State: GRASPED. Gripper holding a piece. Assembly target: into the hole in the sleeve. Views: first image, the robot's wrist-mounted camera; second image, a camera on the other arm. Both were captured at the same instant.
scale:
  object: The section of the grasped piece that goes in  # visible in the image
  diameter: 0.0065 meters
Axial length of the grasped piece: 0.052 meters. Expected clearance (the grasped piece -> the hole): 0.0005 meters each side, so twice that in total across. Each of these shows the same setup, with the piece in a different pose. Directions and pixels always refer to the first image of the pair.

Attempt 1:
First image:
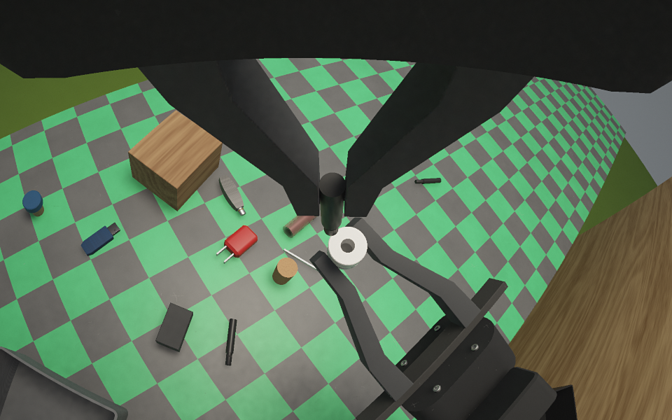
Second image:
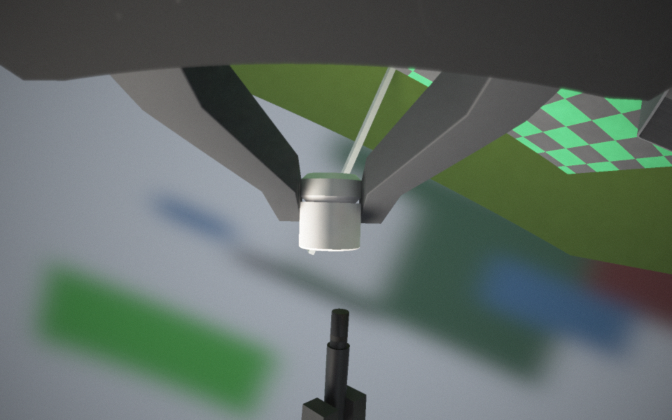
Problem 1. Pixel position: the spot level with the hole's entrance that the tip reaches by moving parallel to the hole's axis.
(329, 239)
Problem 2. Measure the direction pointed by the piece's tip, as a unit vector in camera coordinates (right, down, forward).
[-0.02, 0.33, 0.94]

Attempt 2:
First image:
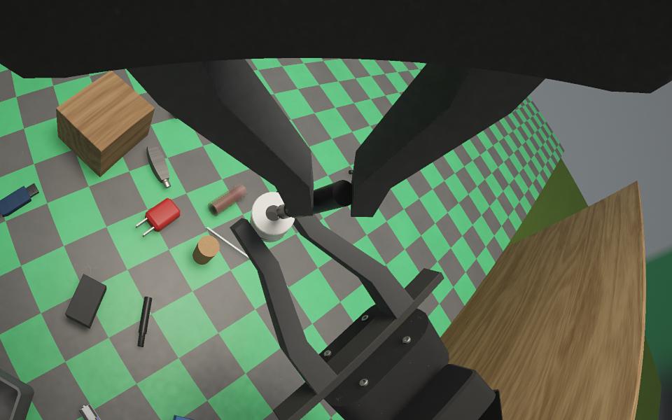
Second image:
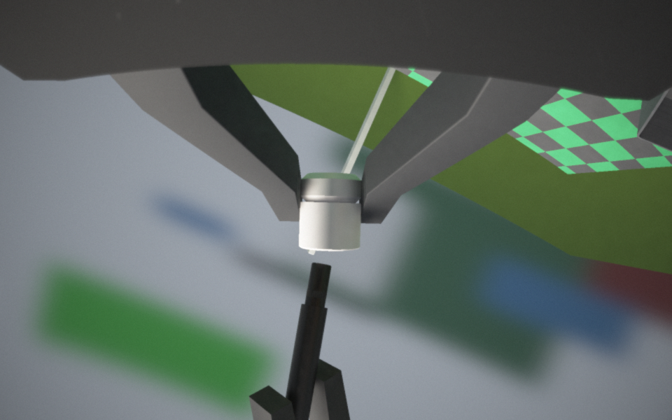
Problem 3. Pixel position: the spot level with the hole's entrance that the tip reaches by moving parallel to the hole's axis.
(281, 214)
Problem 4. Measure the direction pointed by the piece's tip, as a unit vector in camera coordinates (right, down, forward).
[-0.50, 0.13, 0.86]

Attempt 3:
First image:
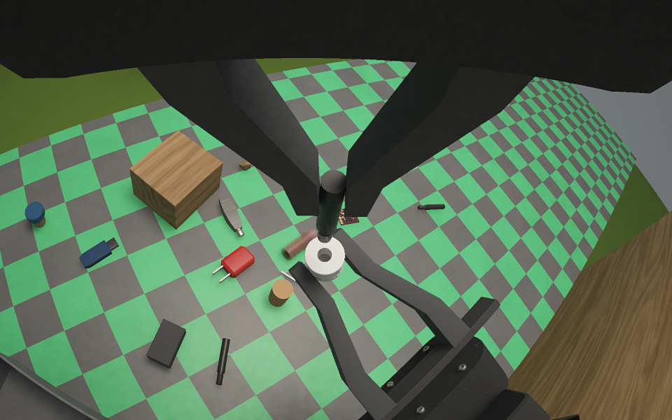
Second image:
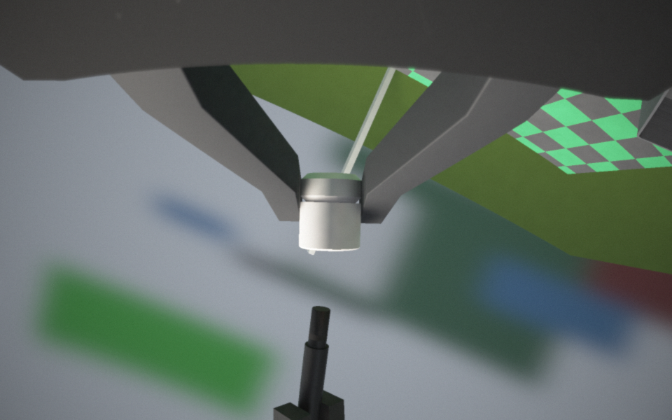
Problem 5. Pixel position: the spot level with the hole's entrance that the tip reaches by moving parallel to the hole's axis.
(324, 248)
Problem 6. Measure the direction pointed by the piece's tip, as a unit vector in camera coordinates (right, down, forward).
[-0.08, 0.41, 0.91]

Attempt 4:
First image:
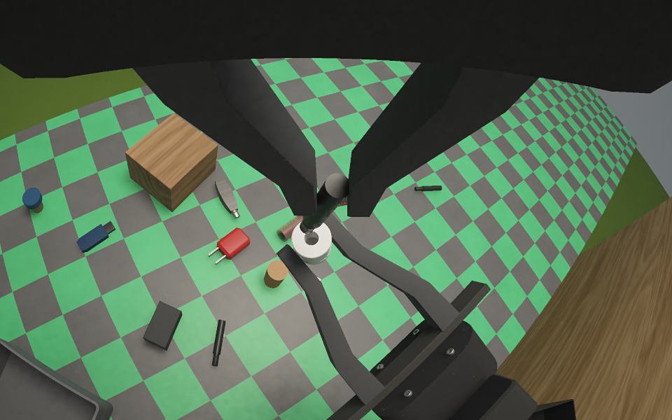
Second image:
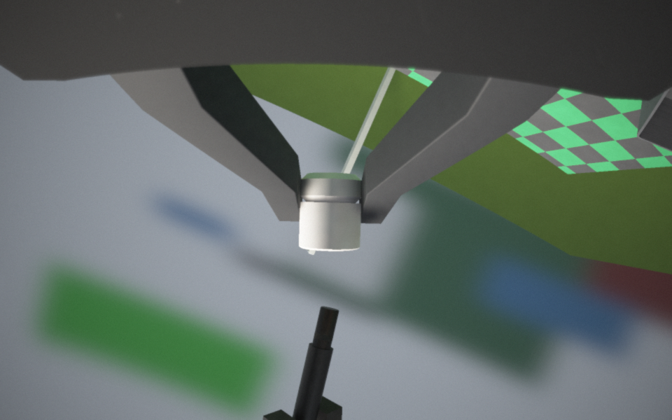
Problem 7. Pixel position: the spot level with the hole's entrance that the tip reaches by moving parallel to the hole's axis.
(309, 237)
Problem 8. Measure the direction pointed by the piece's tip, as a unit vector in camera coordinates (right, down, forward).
[-0.26, 0.30, 0.92]

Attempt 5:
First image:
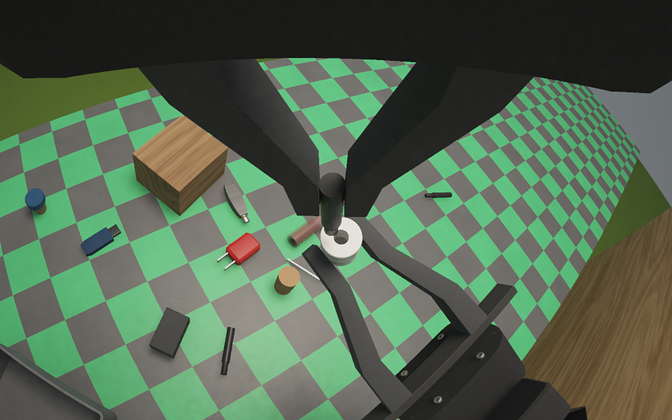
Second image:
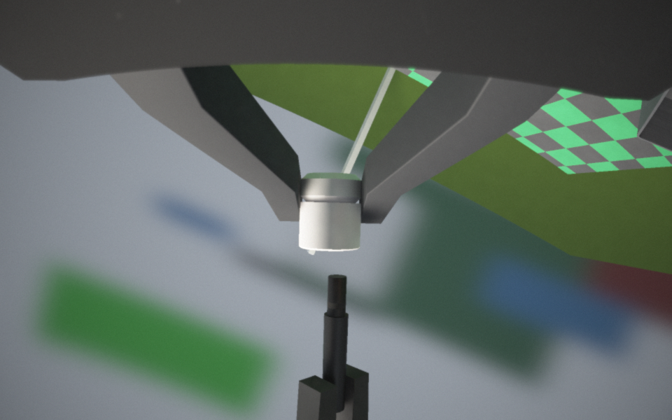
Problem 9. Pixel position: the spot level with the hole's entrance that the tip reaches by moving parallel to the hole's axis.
(330, 235)
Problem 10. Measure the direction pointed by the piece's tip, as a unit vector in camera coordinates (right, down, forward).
[-0.02, 0.33, 0.94]

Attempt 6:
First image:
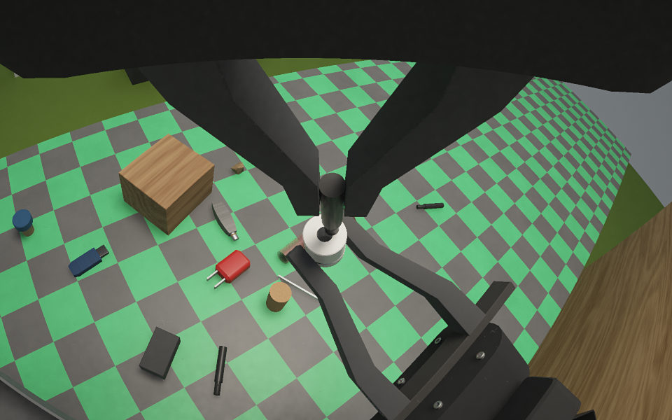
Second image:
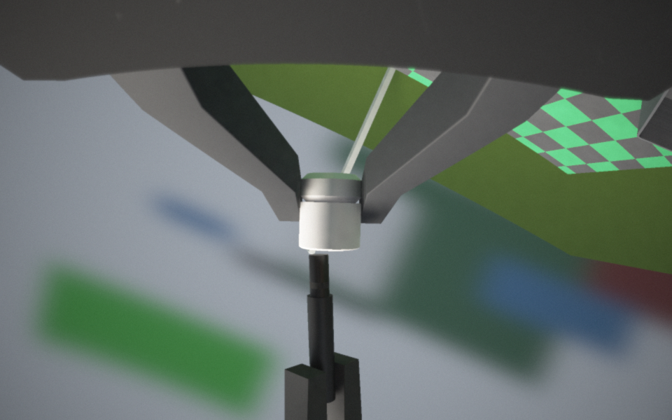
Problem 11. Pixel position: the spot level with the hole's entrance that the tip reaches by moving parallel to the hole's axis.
(331, 230)
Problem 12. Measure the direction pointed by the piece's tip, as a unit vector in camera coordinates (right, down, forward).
[-0.01, 0.32, 0.95]
